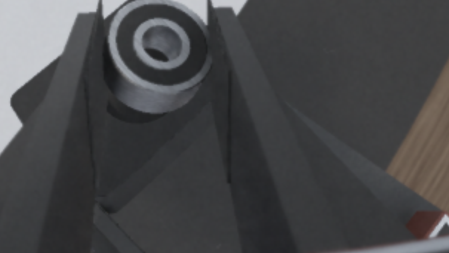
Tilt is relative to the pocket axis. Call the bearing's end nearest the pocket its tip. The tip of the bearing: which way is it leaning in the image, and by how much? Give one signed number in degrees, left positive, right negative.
16°
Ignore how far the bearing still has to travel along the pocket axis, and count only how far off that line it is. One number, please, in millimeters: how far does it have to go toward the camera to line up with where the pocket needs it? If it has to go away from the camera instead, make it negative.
-12.3 mm
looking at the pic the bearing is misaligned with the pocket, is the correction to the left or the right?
to the left
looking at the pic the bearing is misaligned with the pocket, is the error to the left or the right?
to the right
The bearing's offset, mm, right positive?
3.5 mm
